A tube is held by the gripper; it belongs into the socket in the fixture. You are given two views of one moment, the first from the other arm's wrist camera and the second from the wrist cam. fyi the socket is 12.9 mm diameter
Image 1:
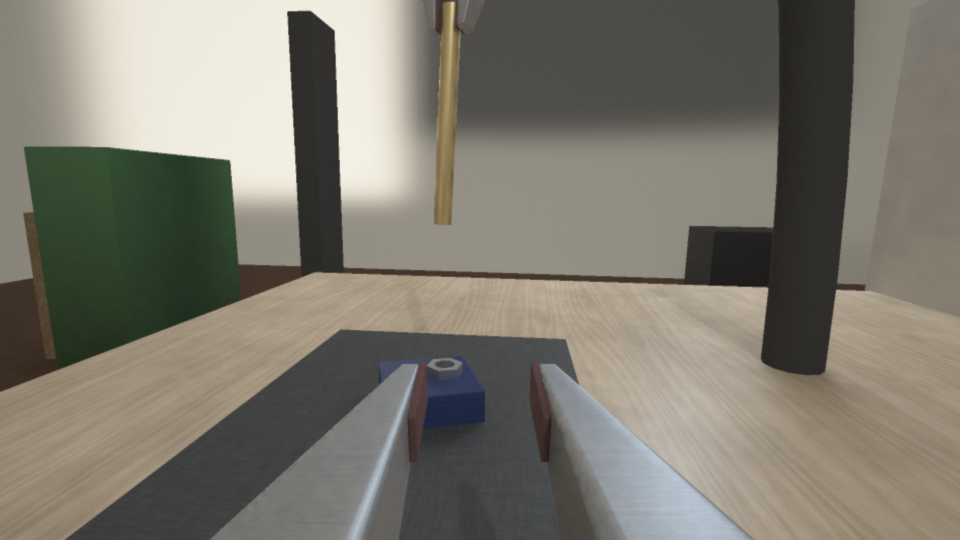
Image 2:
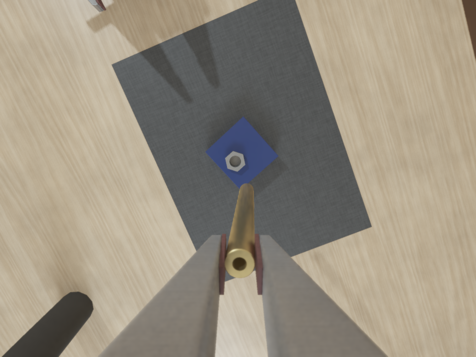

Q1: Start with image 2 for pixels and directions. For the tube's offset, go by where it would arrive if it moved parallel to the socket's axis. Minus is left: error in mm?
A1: 10.1 mm
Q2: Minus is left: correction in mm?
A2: -10.1 mm
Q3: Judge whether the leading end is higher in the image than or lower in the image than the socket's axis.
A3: lower
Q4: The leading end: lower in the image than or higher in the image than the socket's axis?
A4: lower
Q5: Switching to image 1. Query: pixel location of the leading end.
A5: (442, 224)
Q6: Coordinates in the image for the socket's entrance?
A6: (444, 364)
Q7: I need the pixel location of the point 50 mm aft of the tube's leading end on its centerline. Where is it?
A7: (446, 143)
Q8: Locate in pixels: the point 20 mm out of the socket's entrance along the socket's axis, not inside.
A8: (444, 333)
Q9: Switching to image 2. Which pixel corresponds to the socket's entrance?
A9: (235, 161)
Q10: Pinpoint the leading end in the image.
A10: (246, 190)
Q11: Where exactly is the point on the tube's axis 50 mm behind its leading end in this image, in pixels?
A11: (245, 206)
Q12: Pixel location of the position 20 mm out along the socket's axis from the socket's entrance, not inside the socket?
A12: (235, 163)
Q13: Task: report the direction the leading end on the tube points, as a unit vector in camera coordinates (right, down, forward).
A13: [0.05, -0.17, 0.98]
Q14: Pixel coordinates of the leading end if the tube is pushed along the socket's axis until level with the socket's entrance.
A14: (244, 173)
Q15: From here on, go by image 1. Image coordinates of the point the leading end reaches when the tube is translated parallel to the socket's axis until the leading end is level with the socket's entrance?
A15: (442, 354)
